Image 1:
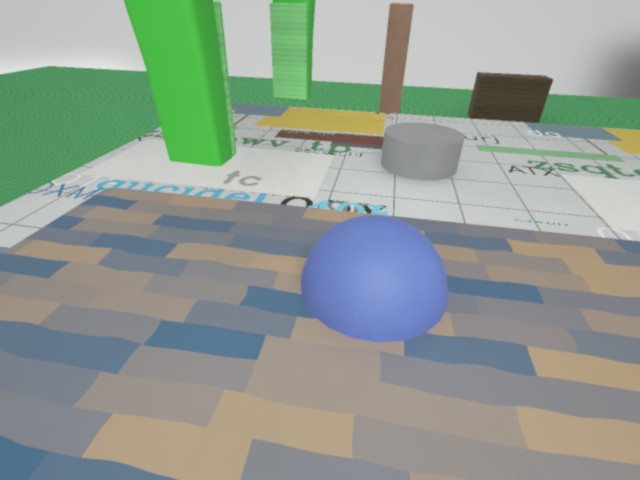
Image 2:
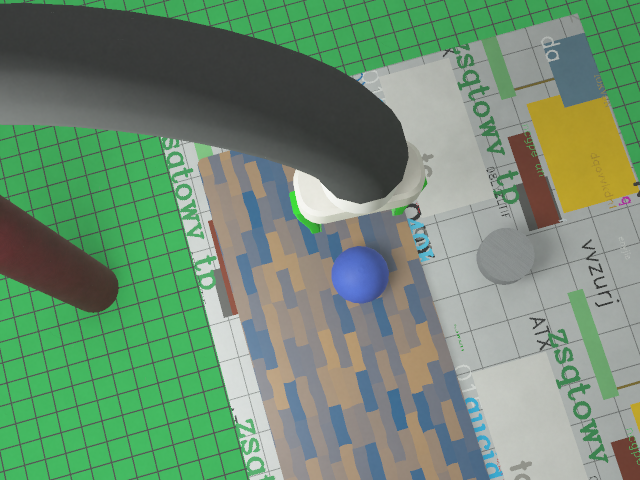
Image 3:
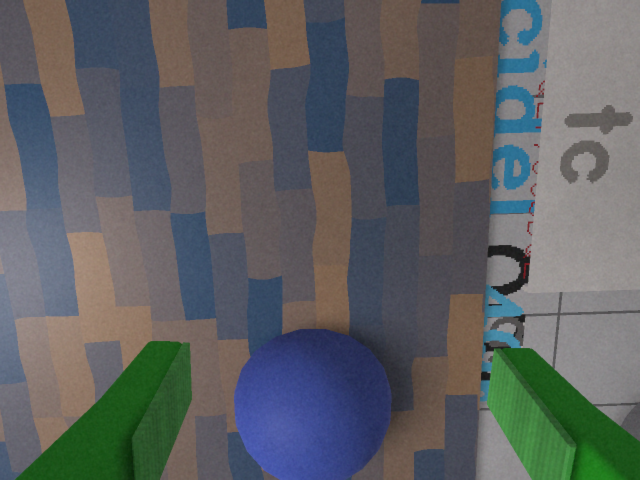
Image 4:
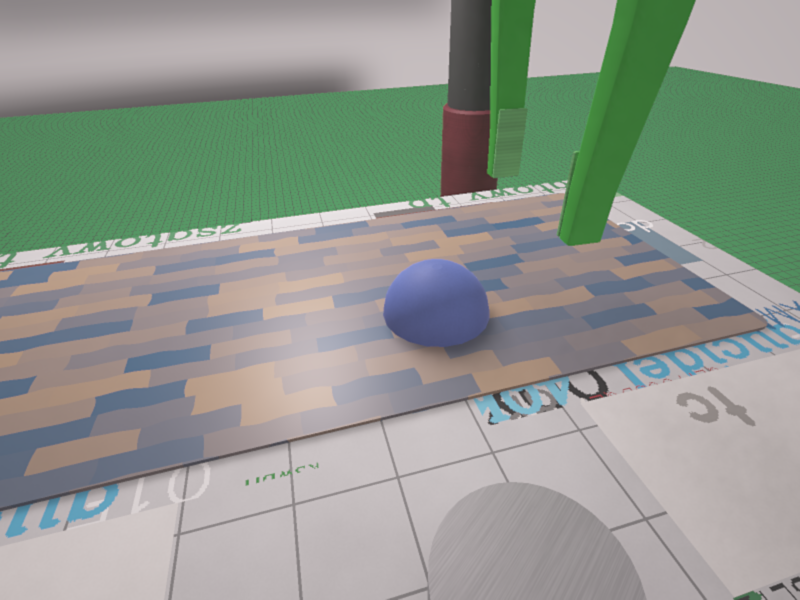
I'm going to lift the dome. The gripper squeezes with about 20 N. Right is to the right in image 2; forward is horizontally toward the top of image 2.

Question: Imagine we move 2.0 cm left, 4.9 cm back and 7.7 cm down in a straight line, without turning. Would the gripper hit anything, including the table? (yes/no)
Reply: yes
